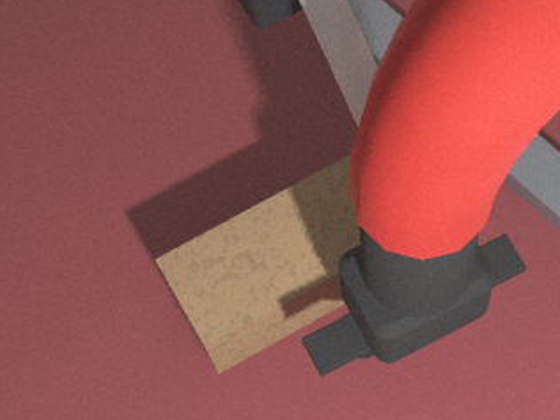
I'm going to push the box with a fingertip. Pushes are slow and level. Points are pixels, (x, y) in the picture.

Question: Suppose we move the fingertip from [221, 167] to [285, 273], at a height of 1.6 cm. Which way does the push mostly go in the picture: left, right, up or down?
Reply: down

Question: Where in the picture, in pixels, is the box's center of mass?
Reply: [283, 266]

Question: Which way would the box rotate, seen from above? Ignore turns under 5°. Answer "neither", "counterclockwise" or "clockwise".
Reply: neither
